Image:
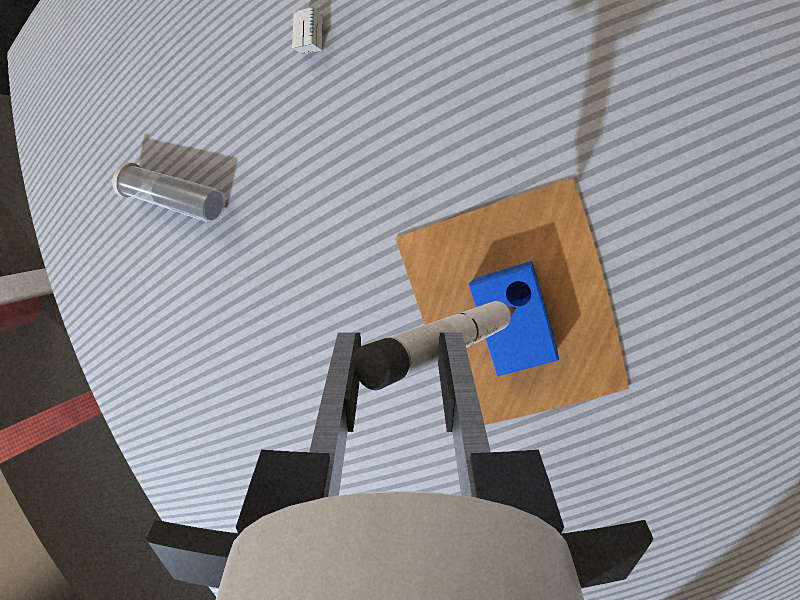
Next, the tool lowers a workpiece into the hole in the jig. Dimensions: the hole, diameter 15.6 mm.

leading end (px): (514, 308)
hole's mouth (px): (518, 293)
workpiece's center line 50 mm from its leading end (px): (473, 325)
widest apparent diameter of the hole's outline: 25 px
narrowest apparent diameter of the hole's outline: 25 px
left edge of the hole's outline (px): (505, 293)

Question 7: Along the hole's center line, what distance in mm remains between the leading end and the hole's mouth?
Unclear when looking along the axis: about 22 to 50 mm. A look from the side would settle it.
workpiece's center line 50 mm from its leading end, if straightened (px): (510, 332)
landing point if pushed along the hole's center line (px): (516, 295)

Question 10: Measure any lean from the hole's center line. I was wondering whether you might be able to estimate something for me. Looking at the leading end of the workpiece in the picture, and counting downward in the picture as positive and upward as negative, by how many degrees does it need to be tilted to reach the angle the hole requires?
-2°

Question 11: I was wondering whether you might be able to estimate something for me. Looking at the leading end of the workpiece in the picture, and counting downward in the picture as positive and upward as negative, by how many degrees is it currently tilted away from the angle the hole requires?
+2°

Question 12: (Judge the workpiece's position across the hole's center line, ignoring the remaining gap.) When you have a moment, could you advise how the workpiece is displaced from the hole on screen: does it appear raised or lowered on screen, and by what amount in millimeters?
Lowered, 1 mm

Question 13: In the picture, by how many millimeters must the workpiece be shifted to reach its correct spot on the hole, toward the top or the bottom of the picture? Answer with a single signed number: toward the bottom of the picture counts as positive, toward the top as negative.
-1 mm

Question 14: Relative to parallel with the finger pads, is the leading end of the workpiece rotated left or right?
right

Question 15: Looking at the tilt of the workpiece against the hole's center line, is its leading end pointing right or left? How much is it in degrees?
right, 18°
